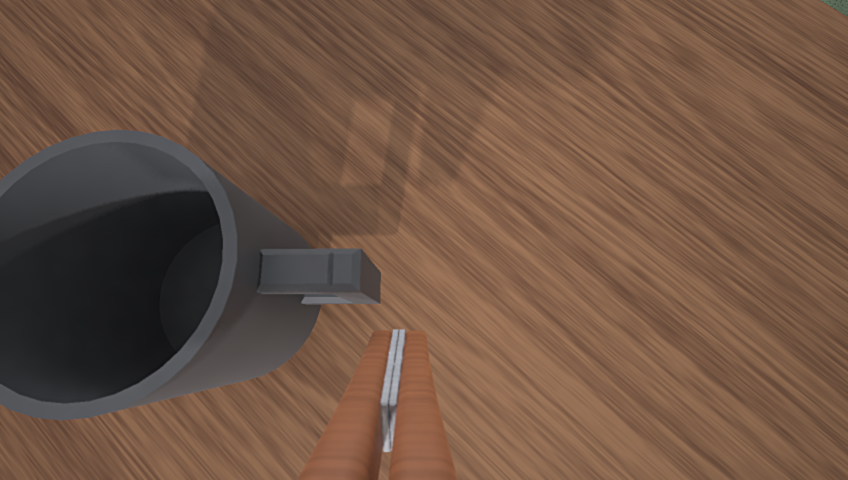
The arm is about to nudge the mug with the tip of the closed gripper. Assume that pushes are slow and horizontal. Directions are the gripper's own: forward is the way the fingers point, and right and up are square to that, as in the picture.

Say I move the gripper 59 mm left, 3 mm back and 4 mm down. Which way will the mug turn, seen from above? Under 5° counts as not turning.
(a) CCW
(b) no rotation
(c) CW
c
